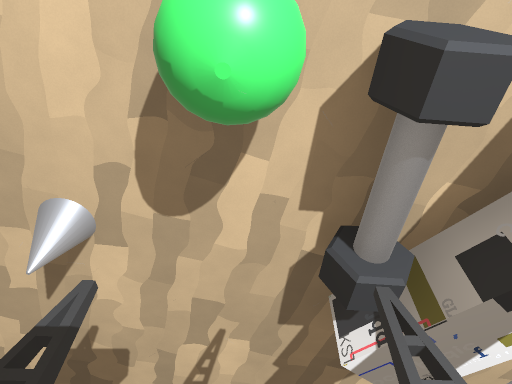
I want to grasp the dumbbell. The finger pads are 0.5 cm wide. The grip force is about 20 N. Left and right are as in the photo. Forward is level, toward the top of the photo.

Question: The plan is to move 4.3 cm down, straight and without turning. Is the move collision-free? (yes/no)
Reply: yes

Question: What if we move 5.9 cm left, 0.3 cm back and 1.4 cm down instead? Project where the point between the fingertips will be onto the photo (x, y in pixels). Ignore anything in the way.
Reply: (100, 261)

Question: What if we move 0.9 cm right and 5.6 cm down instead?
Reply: (259, 200)

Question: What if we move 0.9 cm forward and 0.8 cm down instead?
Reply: (235, 254)

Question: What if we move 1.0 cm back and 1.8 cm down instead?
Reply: (238, 268)

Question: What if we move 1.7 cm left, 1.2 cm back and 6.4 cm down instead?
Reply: (214, 207)

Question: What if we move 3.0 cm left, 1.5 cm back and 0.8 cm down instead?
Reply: (169, 293)

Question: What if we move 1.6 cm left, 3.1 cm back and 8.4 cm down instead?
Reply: (221, 211)
